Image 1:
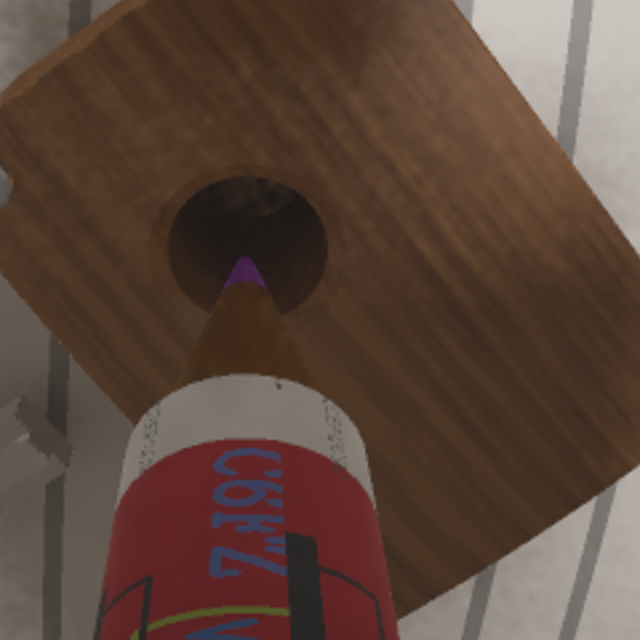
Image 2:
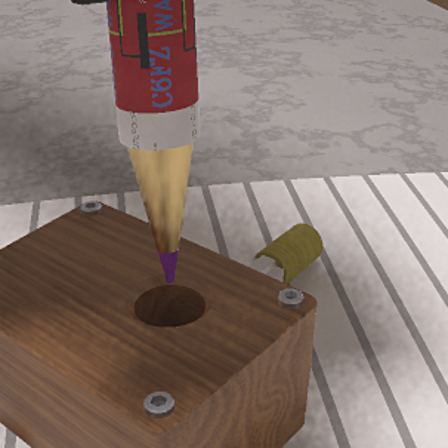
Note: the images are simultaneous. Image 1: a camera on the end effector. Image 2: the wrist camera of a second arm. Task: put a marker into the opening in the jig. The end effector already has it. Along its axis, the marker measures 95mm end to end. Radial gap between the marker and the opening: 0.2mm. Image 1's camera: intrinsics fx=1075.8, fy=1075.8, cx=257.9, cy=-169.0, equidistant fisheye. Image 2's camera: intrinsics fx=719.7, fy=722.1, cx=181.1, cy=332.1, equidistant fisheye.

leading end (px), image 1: (245, 264)
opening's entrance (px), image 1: (247, 257)
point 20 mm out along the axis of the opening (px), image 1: (247, 339)
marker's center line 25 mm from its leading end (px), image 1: (245, 398)
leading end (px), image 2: (170, 281)
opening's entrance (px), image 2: (169, 299)
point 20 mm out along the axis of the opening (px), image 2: (164, 225)
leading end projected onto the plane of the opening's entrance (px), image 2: (171, 303)
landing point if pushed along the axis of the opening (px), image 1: (245, 242)
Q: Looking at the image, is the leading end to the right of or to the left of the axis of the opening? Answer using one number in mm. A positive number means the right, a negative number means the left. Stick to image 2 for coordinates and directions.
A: +0.5
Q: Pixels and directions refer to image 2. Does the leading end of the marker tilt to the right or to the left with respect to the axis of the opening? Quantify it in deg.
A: 1° right
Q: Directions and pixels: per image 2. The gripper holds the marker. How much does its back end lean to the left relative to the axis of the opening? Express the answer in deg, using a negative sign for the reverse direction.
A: +1
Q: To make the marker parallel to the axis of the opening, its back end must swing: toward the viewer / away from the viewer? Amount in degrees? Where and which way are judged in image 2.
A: 3° toward
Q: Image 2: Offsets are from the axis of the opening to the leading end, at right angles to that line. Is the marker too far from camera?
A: No
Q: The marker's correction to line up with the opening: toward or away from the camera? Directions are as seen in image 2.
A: Away
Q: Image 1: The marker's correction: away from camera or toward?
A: Away from the camera.
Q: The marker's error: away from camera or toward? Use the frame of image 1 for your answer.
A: Toward the camera.
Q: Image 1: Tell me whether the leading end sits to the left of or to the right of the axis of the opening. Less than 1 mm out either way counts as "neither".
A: neither
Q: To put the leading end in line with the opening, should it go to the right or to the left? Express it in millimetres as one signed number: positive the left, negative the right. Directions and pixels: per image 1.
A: -0.2
